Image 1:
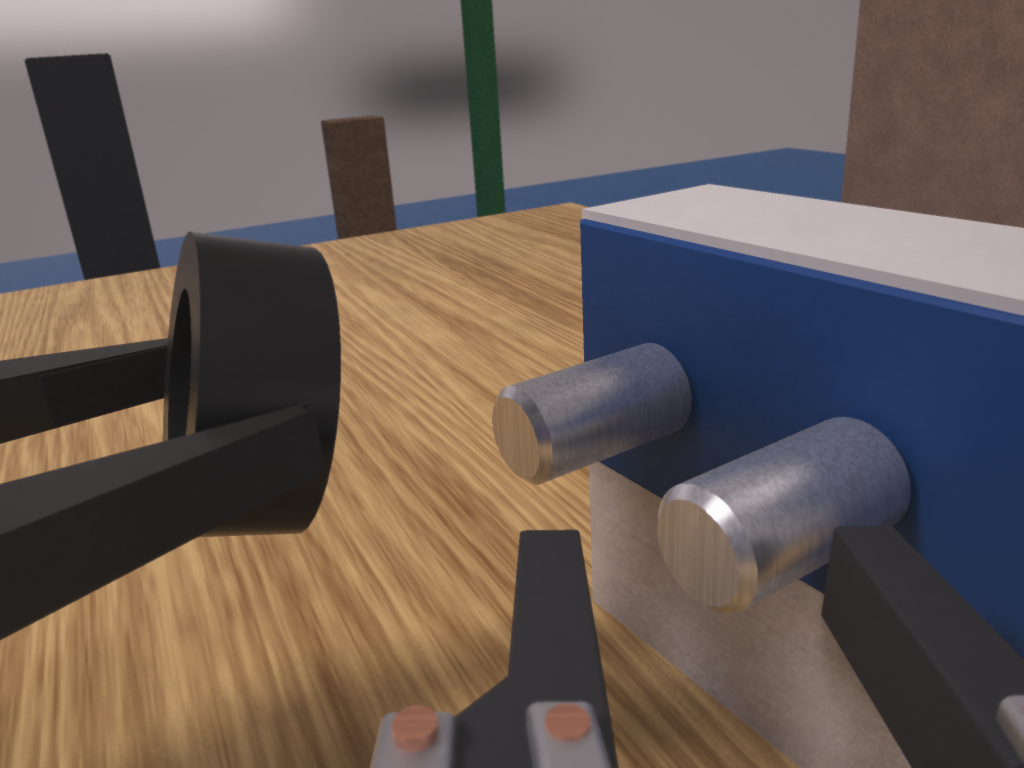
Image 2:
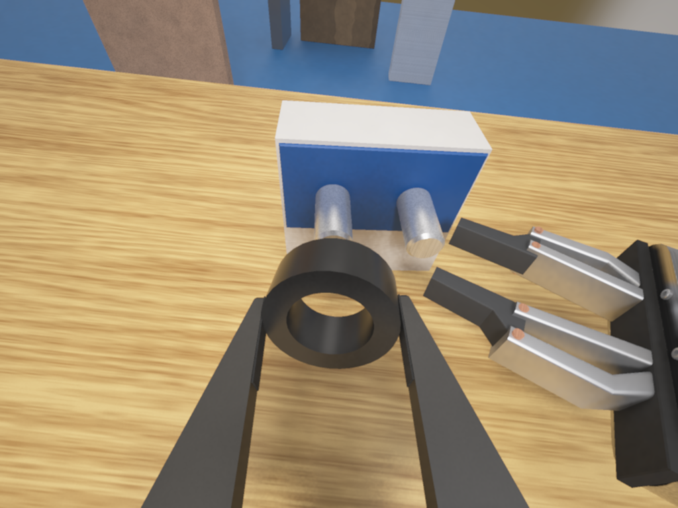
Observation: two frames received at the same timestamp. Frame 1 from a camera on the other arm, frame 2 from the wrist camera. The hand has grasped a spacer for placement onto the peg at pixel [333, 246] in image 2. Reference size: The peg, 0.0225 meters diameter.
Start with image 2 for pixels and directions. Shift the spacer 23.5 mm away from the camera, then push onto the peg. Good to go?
No. Tilt the spacer's rear end 6 degrees right and 17 degrees away from the camera, pivoting on its leading end. Then make that move, and guide it straight on.
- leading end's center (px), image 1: (300, 389)
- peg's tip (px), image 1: (514, 438)
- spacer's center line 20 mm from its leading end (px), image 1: (181, 384)
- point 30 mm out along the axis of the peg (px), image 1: (388, 482)
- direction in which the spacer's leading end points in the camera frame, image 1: [0.88, 0.05, 0.47]
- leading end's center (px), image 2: (335, 289)
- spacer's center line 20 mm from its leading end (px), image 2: (329, 325)
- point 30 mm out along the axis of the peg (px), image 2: (334, 291)
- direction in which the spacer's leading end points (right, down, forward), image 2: [0.08, -0.56, 0.82]
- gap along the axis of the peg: 43.6 mm
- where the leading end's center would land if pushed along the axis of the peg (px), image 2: (333, 216)
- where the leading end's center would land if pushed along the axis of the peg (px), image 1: (504, 334)
